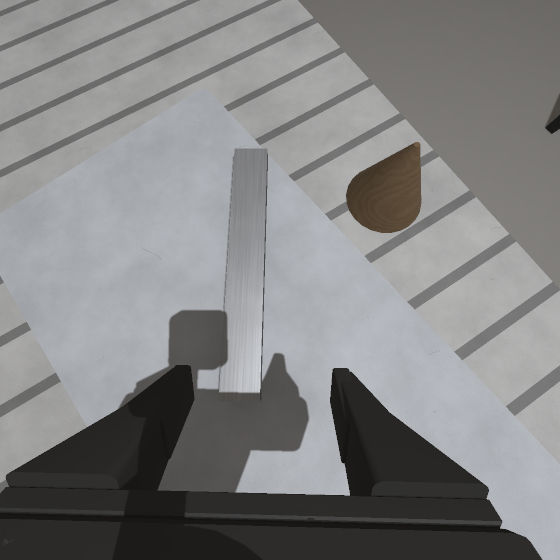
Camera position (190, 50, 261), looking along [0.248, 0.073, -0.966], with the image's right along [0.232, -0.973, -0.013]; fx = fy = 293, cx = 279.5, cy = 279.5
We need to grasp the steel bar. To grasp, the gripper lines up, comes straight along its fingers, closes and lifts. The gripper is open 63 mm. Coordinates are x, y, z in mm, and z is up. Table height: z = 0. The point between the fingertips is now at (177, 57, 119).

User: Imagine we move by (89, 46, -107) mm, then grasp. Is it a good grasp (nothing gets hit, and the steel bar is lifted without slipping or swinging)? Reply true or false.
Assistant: true

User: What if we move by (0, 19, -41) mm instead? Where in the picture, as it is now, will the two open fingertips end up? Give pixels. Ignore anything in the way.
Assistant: (183, 369) and (289, 371)

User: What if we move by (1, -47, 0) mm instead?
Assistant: (293, 407) and (435, 410)

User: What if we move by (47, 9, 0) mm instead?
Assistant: (204, 281) and (330, 283)

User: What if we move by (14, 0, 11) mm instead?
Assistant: (195, 350) and (341, 353)

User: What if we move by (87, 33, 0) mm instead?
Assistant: (185, 201) and (302, 202)

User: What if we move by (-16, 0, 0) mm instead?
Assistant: (182, 419) and (324, 422)

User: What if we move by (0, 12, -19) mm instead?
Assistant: (182, 374) and (302, 376)
